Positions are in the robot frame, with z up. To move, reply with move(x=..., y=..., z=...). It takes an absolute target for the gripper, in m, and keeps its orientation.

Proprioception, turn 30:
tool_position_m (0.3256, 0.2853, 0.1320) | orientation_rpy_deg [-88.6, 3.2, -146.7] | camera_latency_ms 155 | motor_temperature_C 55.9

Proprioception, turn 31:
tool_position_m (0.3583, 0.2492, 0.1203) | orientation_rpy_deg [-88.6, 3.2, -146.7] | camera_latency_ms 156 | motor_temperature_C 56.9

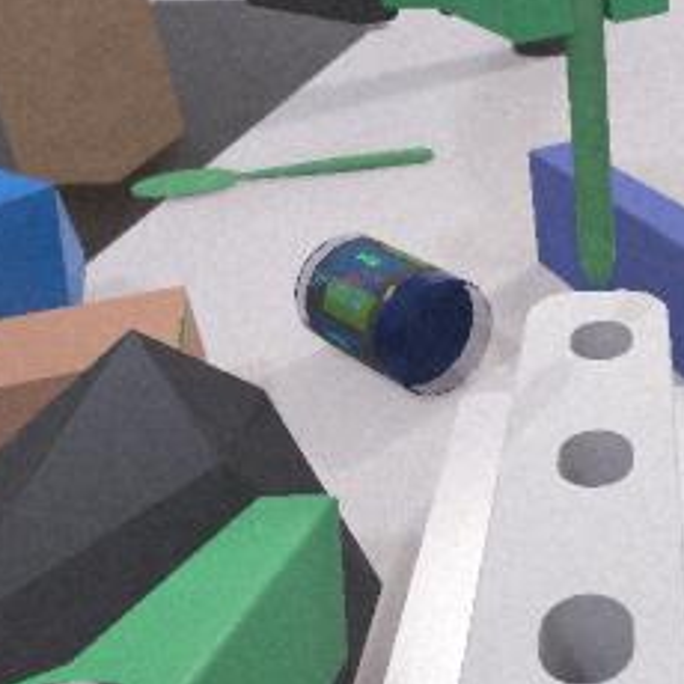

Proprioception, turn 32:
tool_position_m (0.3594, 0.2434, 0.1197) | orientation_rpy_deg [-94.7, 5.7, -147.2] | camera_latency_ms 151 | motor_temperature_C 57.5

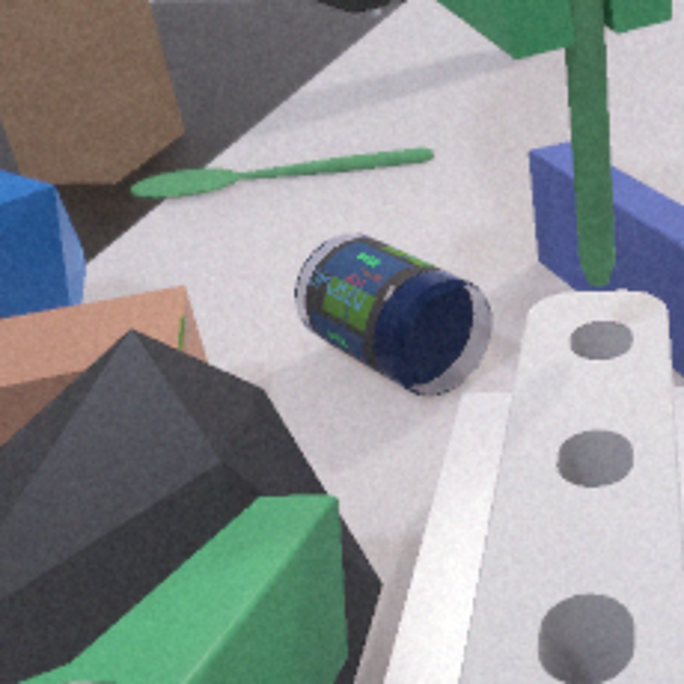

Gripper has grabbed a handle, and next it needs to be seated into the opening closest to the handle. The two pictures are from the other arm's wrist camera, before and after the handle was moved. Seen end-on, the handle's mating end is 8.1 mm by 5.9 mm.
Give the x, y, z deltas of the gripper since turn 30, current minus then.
(0.0338, -0.0419, -0.0123)
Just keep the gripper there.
move(x=0.3594, y=0.2434, z=0.1197)
